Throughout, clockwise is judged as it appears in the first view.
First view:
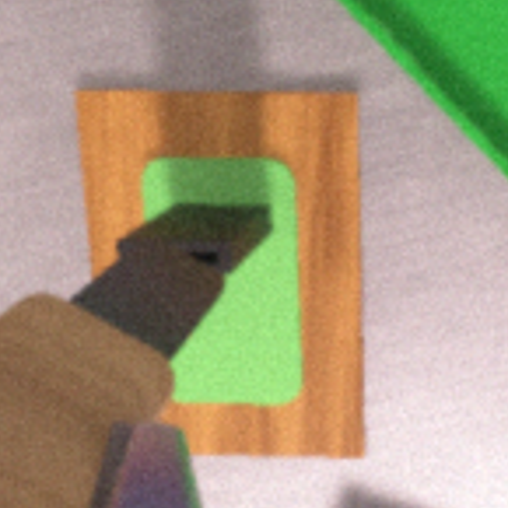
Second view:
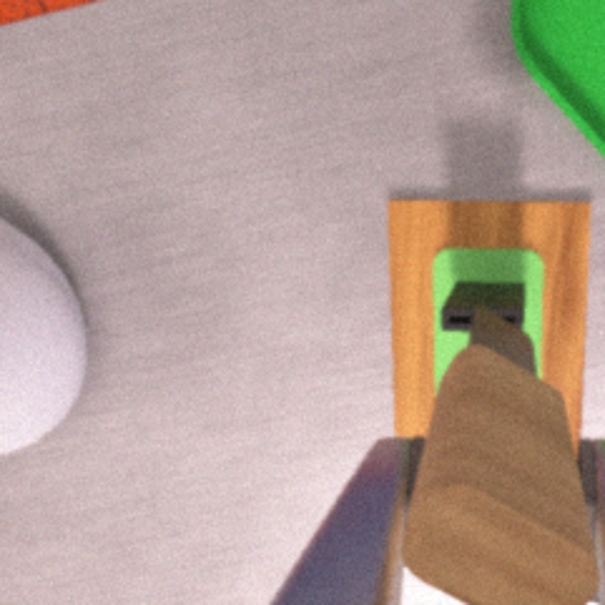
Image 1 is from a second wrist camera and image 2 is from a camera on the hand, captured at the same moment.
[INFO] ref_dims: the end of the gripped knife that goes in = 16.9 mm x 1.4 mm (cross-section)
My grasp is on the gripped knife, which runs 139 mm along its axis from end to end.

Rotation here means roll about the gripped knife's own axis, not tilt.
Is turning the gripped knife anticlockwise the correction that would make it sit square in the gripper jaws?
Yes
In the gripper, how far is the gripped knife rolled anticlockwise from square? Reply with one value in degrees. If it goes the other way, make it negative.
-31
